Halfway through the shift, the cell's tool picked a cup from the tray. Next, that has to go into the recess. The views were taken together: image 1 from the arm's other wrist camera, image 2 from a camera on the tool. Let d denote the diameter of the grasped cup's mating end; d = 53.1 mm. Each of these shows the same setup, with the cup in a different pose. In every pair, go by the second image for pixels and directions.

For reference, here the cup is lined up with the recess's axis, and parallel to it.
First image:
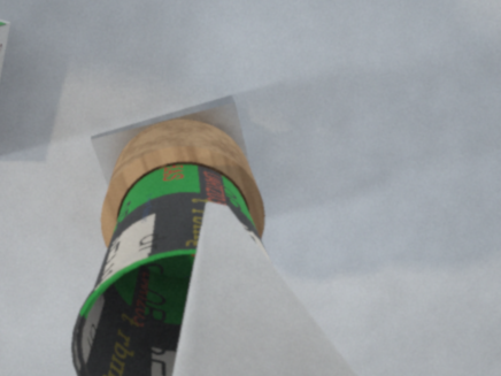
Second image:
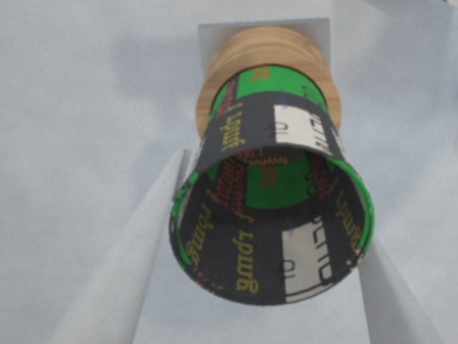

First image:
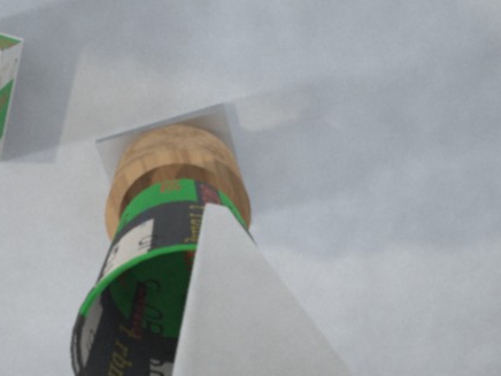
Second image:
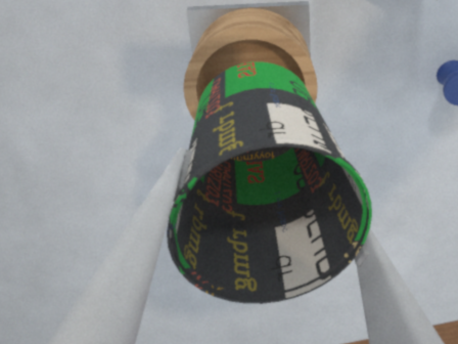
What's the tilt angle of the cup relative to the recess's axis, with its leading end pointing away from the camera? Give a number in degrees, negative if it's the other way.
-2
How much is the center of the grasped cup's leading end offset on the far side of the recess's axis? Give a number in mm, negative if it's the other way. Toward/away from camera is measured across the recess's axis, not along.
1.1
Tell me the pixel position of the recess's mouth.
[251, 91]
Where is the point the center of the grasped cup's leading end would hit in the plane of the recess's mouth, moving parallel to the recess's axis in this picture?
[256, 93]

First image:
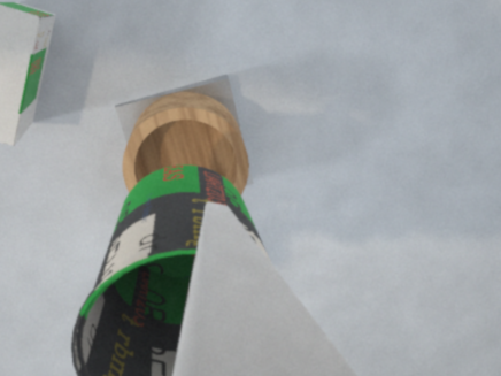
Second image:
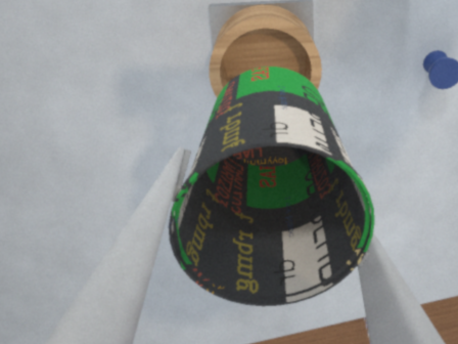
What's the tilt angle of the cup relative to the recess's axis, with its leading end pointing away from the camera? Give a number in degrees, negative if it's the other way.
-2
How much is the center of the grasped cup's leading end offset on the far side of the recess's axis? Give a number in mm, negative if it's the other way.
0.0
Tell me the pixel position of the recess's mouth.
[266, 72]
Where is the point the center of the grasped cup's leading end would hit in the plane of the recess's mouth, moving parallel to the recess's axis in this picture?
[266, 72]

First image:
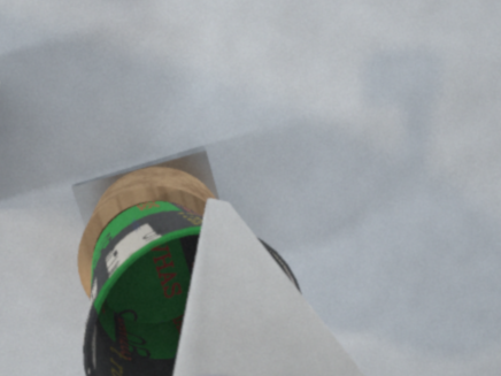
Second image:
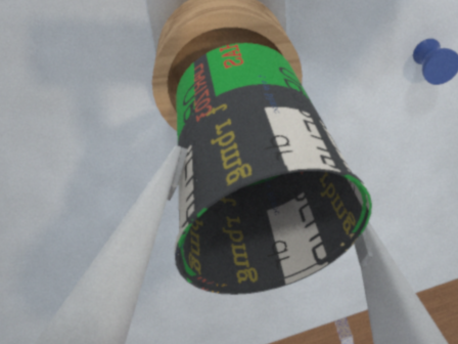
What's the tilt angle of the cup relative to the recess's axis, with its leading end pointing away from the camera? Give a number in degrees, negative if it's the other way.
-13
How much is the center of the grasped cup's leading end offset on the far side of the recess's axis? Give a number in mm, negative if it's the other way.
1.0
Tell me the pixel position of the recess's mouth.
[230, 84]
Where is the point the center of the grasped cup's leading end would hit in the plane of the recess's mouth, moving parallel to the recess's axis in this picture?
[236, 85]

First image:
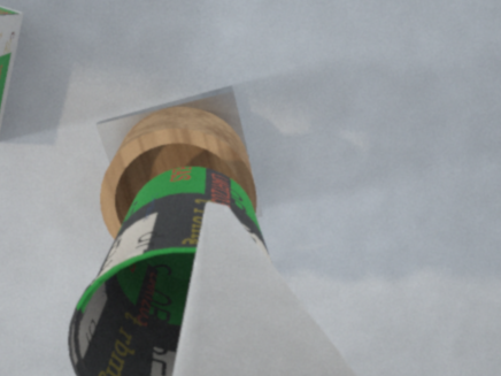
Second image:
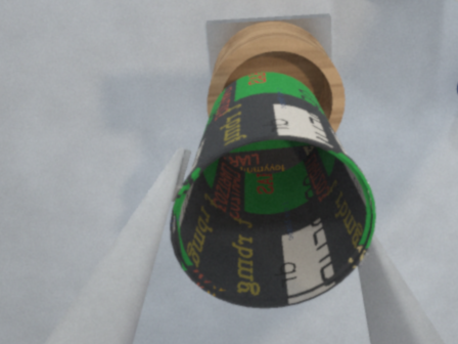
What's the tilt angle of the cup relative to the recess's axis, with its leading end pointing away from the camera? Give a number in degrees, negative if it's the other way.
0
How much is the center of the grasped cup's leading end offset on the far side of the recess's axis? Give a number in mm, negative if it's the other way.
4.5
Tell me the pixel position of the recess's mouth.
[277, 105]
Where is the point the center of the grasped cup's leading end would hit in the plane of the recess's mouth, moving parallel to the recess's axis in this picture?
[265, 115]

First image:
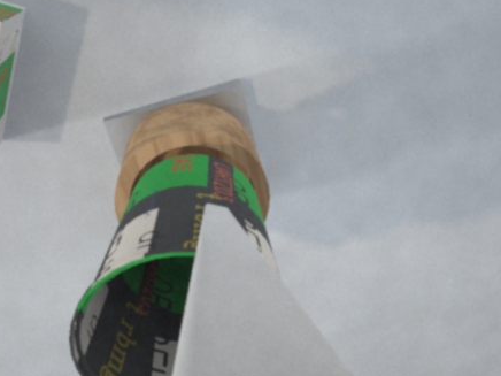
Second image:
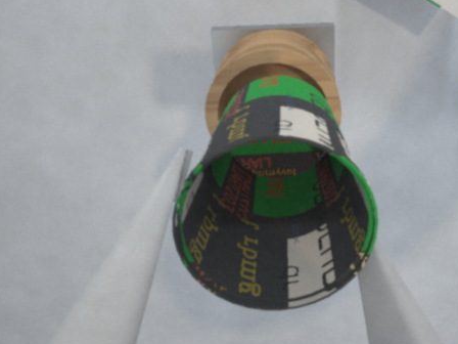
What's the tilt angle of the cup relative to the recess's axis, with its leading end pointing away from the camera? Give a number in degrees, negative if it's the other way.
3
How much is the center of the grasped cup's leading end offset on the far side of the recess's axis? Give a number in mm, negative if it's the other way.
0.7
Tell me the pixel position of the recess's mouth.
[273, 115]
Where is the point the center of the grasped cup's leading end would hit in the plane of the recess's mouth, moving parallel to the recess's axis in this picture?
[279, 116]
